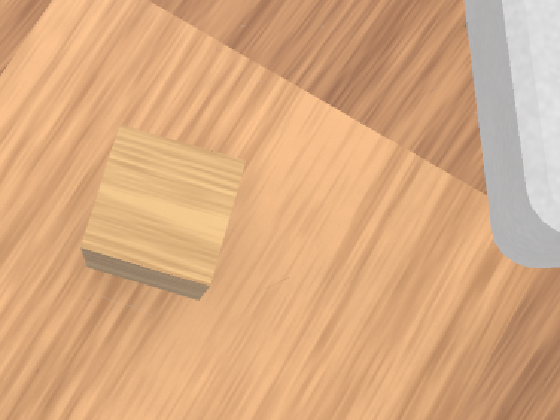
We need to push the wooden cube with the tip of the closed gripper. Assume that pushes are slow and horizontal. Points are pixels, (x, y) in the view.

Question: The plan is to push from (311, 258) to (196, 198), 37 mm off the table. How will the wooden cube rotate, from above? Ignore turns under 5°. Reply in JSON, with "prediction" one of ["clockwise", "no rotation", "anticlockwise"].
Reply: {"prediction": "anticlockwise"}
